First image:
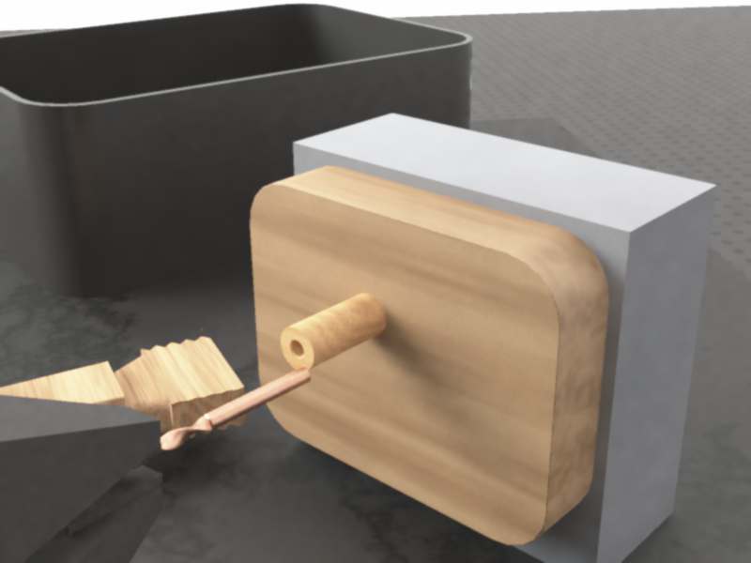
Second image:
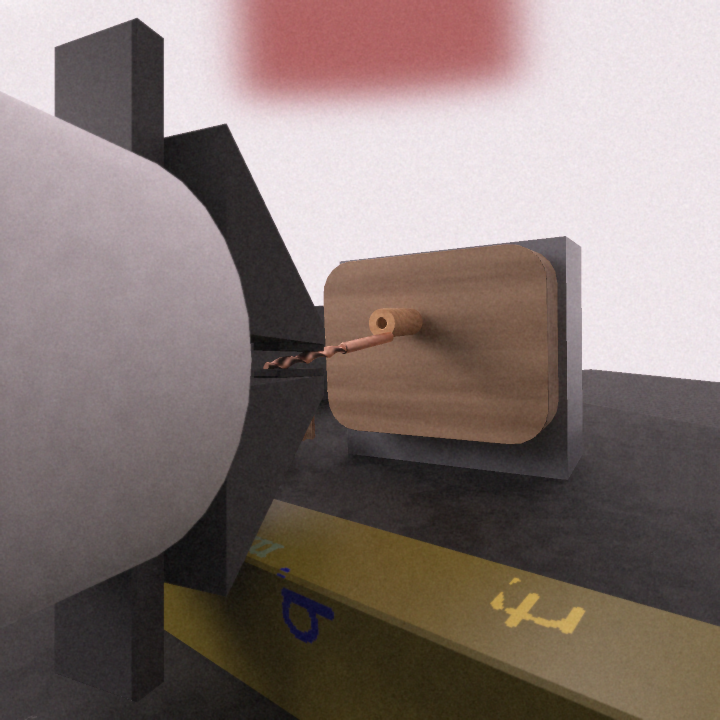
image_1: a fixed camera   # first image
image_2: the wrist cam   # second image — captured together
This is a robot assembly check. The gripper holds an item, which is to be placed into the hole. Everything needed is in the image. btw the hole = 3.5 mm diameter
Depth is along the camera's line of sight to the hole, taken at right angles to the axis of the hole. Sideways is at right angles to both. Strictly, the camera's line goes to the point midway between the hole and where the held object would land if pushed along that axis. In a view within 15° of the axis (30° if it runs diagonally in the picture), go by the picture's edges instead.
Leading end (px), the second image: (390, 336)
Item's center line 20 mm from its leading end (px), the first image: (221, 415)
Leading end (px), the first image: (307, 373)
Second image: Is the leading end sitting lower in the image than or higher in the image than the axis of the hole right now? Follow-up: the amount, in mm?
4.4 mm lower
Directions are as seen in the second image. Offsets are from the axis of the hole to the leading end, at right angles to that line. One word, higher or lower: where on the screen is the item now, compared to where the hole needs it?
lower
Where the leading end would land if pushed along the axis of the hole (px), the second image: (390, 336)
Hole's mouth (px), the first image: (296, 349)
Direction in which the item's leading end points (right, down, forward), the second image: [0.62, -0.18, 0.76]
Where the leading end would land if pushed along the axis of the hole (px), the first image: (308, 373)
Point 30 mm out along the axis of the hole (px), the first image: (175, 407)
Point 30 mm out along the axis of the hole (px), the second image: (328, 326)
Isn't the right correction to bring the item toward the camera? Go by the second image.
No
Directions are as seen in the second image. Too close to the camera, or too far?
Too close.
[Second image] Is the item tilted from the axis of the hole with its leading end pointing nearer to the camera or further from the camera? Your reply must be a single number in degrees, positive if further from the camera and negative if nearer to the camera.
-8
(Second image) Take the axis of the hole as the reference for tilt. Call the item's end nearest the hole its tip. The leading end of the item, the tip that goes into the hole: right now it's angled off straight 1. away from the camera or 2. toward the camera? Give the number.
2
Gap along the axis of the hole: 0.3 mm
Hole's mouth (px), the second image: (381, 323)
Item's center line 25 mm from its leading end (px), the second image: (338, 349)
